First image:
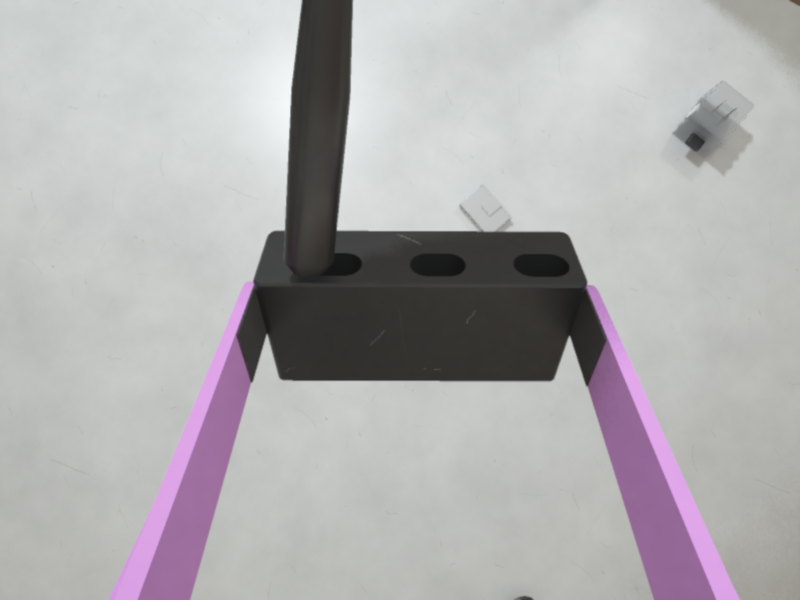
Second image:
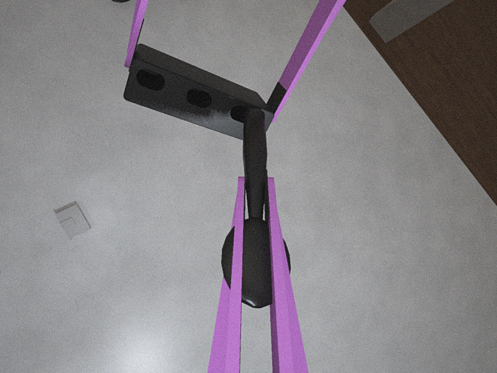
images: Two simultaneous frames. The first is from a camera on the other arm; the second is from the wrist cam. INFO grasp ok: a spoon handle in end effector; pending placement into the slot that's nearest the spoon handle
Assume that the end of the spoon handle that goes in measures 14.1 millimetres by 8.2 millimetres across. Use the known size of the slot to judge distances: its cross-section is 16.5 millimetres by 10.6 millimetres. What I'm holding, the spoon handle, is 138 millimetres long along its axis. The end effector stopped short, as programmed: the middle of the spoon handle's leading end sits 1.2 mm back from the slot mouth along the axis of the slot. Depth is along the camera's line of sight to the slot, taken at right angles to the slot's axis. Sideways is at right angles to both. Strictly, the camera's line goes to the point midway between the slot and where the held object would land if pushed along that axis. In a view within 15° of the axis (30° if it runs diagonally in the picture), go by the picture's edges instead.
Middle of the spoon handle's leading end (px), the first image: (307, 272)

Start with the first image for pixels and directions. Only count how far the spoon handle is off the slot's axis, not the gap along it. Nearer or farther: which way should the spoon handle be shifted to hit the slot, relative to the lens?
Farther
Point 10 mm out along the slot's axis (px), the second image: (245, 120)
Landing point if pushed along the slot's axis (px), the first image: (308, 275)
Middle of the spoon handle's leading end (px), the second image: (254, 111)

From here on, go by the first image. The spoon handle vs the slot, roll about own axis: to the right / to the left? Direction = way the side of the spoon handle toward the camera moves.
Right

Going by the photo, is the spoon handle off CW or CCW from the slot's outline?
It's off 19° CCW.

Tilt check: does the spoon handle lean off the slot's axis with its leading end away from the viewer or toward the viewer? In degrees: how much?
Toward, 11 degrees

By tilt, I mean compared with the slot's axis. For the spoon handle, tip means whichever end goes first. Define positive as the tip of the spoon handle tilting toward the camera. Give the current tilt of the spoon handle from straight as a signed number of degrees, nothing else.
11
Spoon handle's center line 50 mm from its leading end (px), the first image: (321, 86)
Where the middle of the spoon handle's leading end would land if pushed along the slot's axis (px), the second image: (253, 111)
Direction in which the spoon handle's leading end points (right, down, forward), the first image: [-0.16, 0.84, 0.51]
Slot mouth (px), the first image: (334, 264)

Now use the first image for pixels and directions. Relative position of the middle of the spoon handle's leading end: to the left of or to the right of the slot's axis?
Left

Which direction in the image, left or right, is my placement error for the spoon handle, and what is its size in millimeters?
Left, 7.8 mm
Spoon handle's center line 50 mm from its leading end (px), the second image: (254, 156)
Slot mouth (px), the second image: (241, 114)

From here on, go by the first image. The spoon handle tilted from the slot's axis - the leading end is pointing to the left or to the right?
Left

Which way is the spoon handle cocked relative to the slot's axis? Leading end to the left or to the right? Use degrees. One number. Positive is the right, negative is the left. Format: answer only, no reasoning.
-11
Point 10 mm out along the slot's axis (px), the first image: (331, 236)

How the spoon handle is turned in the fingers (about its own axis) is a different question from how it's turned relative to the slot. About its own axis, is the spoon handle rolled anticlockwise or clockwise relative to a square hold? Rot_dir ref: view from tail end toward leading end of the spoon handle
Clockwise
